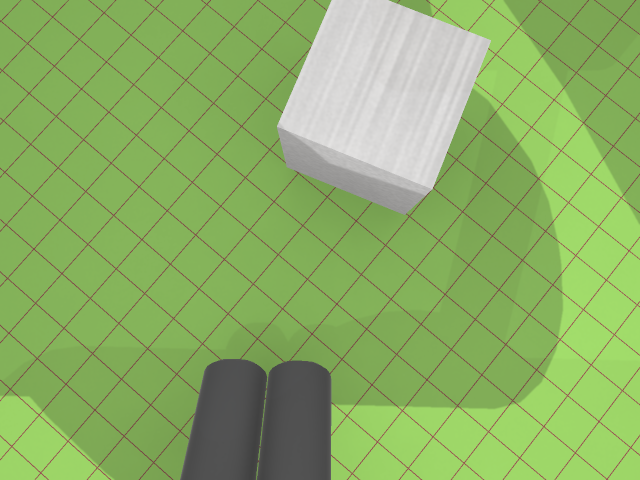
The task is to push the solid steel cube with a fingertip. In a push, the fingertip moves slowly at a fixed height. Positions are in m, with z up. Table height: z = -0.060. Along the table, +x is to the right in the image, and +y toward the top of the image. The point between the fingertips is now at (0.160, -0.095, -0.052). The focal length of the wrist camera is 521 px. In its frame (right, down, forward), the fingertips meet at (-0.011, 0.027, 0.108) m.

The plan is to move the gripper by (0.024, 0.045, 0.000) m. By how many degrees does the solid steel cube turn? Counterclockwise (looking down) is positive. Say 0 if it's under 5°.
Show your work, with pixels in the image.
The push goes from (268, 372) to (383, 160).
In the image, it goes mostly up.
The center of mass is at (375, 111). Projected to the push's height, it's at (372, 122).
The push's line passes right of the center of mass.
Pushing up, right of the center of mass, turns it counterclockwise.
Answer: 22

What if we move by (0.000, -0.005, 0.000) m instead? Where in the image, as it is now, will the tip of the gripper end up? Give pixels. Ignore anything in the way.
(268, 398)
